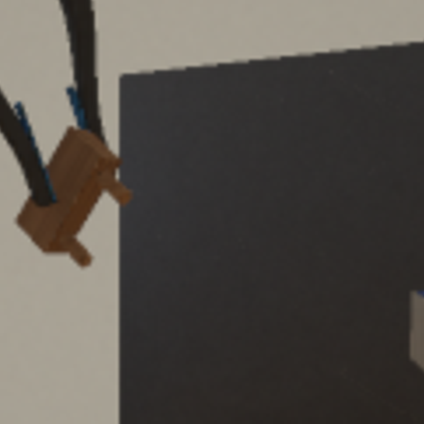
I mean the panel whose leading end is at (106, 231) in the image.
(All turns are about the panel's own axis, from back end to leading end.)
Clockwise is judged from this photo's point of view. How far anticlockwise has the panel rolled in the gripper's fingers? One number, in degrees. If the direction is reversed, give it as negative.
-30
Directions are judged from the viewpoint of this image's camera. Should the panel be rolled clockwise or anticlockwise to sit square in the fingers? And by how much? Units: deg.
30 degrees anticlockwise
